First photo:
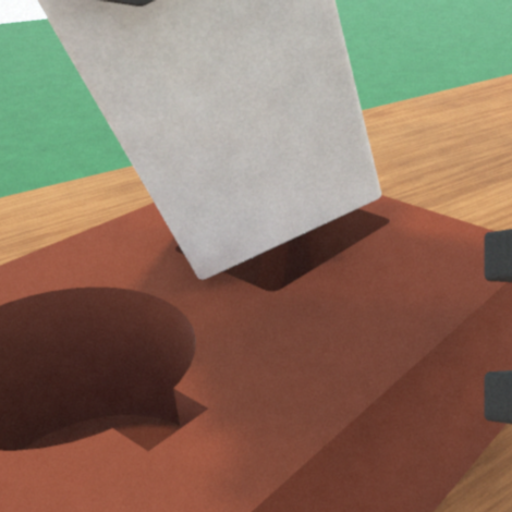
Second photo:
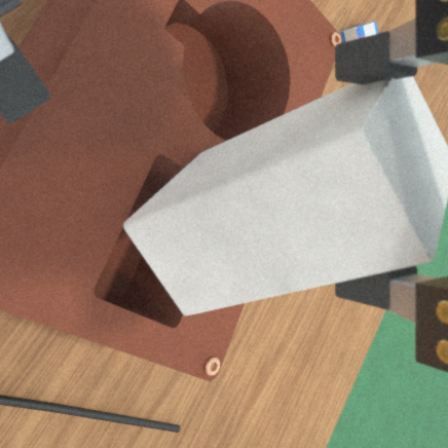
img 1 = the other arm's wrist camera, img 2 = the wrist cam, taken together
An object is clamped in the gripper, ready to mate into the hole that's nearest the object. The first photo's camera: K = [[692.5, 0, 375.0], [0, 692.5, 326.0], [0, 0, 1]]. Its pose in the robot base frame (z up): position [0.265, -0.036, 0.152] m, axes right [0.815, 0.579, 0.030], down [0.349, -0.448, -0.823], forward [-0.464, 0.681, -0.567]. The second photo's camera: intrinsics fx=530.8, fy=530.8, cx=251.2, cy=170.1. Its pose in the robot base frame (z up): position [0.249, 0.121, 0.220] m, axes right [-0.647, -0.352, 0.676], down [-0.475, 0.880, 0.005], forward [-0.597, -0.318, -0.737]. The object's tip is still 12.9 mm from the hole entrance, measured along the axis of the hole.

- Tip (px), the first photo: (271, 199)
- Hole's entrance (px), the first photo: (287, 233)
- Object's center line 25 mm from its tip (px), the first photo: (238, 120)
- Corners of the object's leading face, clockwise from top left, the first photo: (167, 202), (332, 129), (384, 196), (199, 282)
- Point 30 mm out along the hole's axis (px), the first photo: (282, 129)
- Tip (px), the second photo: (195, 227)
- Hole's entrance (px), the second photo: (167, 242)
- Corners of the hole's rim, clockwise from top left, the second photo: (158, 151), (230, 198), (176, 330), (90, 295)
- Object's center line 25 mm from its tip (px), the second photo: (252, 207)
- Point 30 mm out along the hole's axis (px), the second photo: (222, 252)
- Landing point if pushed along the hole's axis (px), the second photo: (173, 224)
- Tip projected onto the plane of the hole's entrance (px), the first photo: (273, 243)
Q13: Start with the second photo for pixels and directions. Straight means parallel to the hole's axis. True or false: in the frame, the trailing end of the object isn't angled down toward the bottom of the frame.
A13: True
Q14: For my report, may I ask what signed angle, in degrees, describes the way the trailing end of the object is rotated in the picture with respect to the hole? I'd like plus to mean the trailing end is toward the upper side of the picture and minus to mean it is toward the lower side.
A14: +20°
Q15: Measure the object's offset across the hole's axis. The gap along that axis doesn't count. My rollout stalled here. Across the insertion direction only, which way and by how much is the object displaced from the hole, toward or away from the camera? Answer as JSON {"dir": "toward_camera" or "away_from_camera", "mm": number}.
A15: {"dir": "away_from_camera", "mm": 1.1}
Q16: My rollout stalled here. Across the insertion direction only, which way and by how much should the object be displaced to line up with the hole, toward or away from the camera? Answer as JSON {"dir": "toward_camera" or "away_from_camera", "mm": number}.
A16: {"dir": "toward_camera", "mm": 1.1}
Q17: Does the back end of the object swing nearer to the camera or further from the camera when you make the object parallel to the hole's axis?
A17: Nearer
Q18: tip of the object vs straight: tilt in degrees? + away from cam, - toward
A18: -7°
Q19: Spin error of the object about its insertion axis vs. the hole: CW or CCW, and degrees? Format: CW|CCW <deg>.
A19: CW 31
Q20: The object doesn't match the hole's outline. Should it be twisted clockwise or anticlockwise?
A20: anticlockwise
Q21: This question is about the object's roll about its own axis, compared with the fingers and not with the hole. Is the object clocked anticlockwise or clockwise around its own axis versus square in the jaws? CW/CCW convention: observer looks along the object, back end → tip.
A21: Anticlockwise
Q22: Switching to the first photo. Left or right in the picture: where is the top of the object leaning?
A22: Left
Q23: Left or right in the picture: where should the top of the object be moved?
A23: Right
